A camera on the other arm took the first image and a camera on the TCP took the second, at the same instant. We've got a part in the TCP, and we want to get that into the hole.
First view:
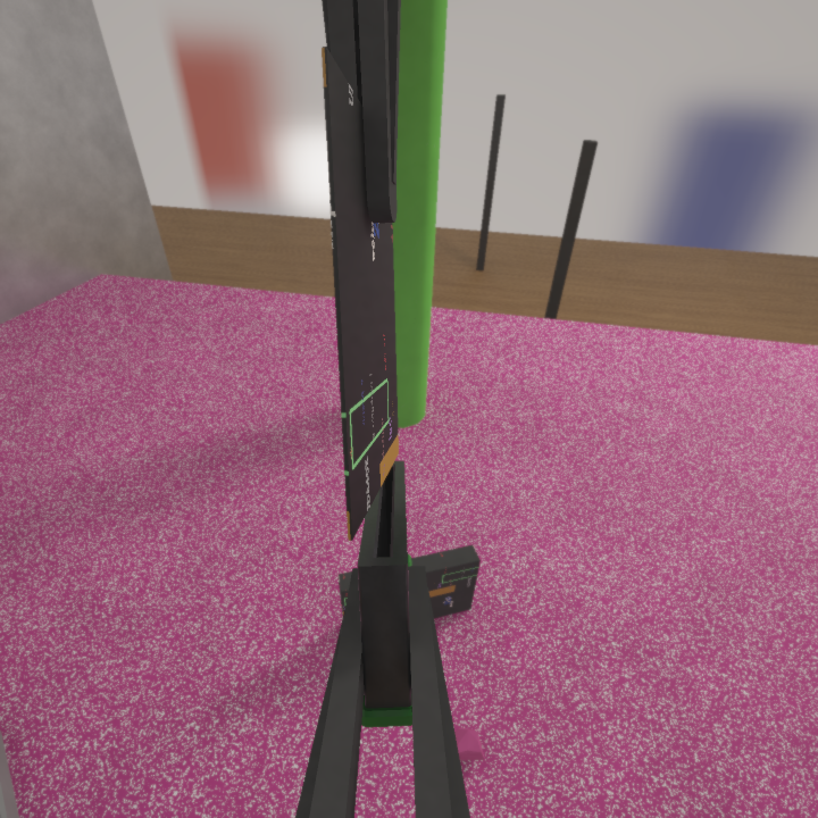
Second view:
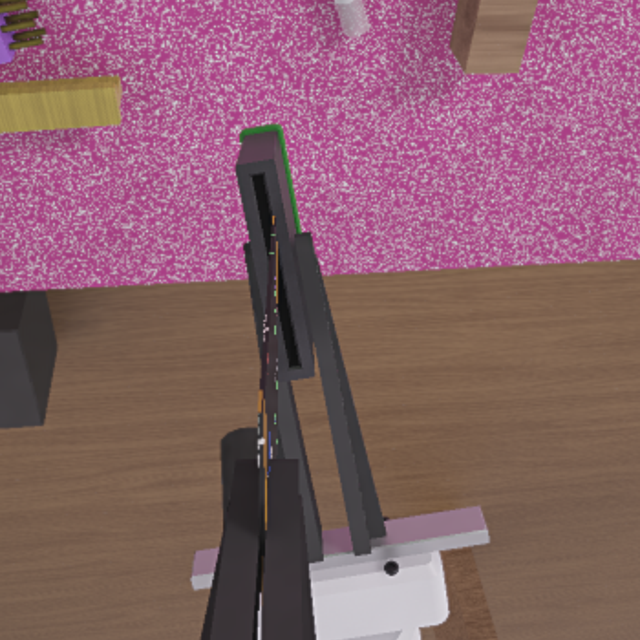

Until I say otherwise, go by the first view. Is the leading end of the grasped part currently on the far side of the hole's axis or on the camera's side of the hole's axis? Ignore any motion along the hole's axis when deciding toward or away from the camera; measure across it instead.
Camera's side
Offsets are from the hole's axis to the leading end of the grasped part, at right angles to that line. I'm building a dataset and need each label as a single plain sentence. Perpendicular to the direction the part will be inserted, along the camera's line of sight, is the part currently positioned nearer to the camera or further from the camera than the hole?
It is positioned nearer to the camera.
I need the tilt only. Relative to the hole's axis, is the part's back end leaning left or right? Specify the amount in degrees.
0°
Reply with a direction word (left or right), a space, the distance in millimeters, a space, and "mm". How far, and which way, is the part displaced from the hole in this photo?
left 1.9 mm
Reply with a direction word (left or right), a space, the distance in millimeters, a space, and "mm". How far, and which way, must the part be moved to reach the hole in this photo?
right 1.9 mm
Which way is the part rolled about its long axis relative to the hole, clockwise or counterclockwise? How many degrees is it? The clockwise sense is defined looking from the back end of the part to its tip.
10° clockwise
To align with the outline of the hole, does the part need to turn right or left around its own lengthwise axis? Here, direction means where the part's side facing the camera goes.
Right
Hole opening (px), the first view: (386, 500)
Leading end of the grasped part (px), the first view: (379, 487)
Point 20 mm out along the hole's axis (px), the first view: (384, 430)
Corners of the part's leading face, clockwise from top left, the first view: (395, 454), (398, 455), (354, 538), (350, 537)
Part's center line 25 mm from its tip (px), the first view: (375, 391)
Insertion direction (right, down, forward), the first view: [0.02, 0.98, 0.22]
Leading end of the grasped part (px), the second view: (275, 313)
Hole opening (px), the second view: (276, 275)
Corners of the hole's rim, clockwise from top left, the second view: (251, 177), (262, 175), (299, 366), (289, 368)
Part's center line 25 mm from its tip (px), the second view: (273, 363)
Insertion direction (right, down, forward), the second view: [-0.02, -0.24, 0.97]
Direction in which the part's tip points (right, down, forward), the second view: [-0.03, -0.24, 0.97]
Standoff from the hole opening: 7.1 mm
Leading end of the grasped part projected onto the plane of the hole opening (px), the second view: (276, 302)
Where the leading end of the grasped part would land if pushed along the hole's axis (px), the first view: (380, 513)
